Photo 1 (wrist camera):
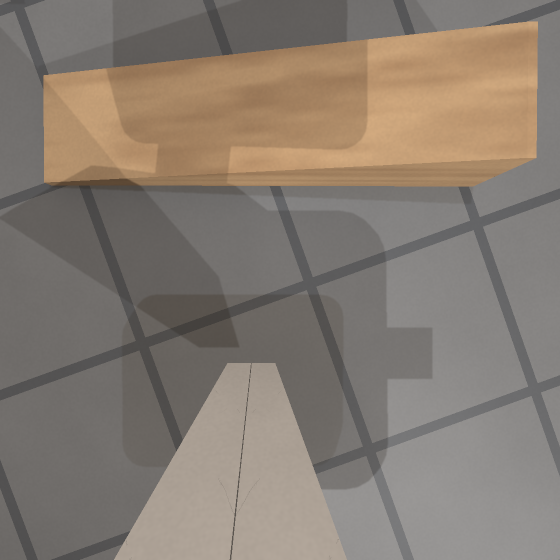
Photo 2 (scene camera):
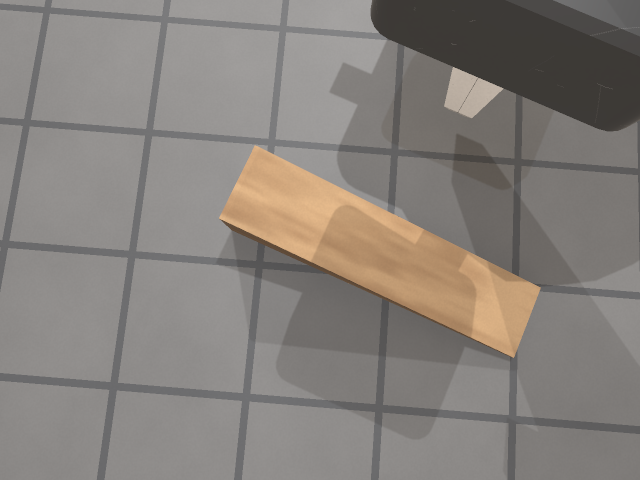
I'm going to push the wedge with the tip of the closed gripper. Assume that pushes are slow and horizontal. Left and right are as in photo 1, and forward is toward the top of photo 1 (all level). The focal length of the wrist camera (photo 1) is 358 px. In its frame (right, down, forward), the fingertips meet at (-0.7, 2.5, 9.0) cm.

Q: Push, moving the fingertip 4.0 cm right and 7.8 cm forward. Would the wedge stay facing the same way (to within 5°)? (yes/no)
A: no
